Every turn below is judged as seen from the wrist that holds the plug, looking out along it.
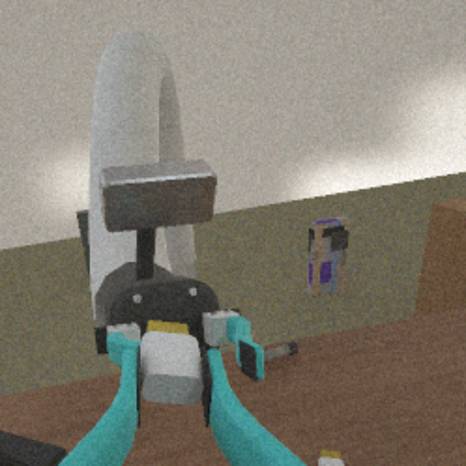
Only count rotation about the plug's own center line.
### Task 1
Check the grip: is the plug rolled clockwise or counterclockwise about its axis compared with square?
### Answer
clockwise
